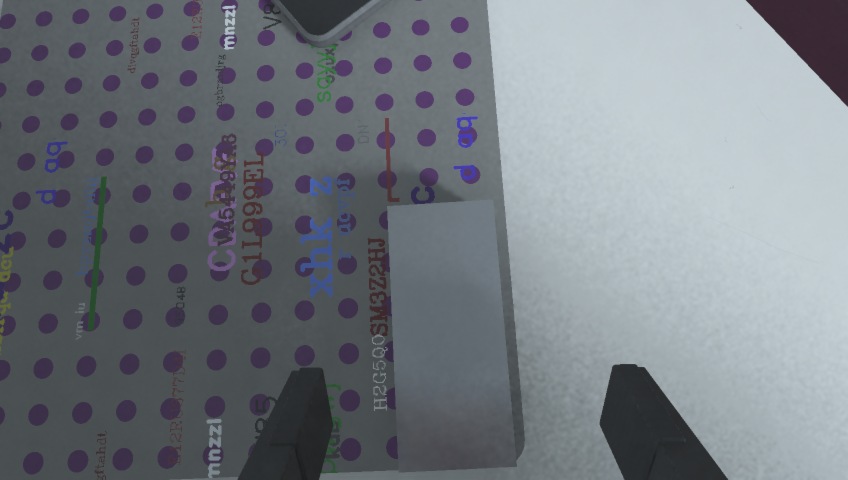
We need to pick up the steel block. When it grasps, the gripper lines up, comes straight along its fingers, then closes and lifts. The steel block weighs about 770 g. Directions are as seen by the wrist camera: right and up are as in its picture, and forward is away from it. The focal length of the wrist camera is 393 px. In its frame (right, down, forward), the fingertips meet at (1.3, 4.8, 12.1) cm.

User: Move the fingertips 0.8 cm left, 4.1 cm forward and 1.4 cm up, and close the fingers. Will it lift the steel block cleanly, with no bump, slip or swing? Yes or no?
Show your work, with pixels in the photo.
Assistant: Open fingertips: (332, 324) and (538, 321)
Their height above the table: 0.9 cm
Way in: clear.
The fingers overlap it by 2.6 cm from their tips.
Width at the pads: 4.1 cm
Once gripped, the pads press on it head-on.
Weight: about 770 g
Center of mass: (447, 327)
The pads can hold that.
Answer: Yes

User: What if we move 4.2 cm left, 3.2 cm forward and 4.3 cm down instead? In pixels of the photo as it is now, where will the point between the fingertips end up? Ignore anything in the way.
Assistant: (348, 475)

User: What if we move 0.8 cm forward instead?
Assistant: (462, 386)

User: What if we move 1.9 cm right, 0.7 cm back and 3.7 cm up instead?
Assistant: (532, 278)

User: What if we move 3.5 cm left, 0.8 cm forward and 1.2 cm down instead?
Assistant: (355, 425)

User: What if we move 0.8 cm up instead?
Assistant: (465, 370)

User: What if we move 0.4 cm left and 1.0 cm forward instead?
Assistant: (451, 384)

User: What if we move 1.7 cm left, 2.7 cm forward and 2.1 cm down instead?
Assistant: (412, 423)
